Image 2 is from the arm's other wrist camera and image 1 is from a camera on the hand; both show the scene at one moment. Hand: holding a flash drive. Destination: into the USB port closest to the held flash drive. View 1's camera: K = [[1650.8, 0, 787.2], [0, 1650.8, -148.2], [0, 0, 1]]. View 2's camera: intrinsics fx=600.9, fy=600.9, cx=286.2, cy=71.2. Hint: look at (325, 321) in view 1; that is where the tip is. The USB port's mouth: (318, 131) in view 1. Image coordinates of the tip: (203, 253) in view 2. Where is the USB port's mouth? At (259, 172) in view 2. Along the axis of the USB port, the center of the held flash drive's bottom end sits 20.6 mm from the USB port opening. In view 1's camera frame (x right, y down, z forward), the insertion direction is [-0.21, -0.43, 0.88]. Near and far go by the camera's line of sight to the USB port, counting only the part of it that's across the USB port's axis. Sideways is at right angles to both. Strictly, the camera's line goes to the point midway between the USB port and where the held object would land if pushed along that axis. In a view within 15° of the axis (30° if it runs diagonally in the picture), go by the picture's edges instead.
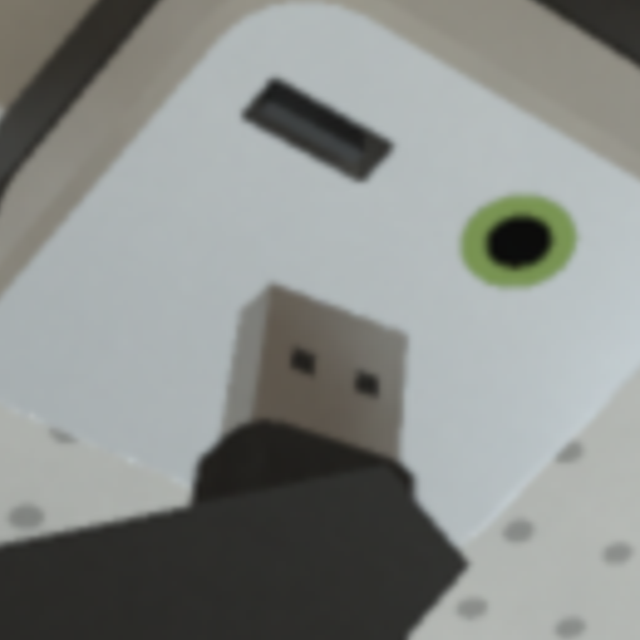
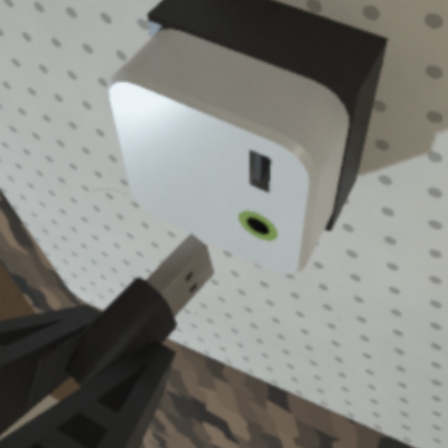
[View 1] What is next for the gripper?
Swing the flash drive's rear end 2° to the right and 14° toward the viewer, pivoting on its tip. Turn it 2° clockwise, as seen from its rear end. Shift the flash drive 2 mm to the left and 3 mm toward the viewer. Then guide it straight in.

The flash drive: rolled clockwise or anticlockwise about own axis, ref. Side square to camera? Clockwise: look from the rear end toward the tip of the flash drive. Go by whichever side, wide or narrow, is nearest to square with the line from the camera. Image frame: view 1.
clockwise
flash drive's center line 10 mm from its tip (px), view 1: (312, 441)
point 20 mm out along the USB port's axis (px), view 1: (307, 286)
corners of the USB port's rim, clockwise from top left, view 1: (273, 74), (398, 144), (362, 185), (237, 117)
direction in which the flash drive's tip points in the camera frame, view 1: [-0.12, -0.63, 0.77]
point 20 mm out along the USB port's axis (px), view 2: (211, 246)
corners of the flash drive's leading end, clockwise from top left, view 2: (191, 232), (208, 245), (215, 273), (199, 260)
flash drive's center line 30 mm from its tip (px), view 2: (80, 383)
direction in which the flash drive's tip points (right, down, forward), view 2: [0.63, -0.59, 0.51]
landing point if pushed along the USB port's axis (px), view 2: (253, 176)
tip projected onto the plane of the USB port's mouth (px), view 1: (335, 159)
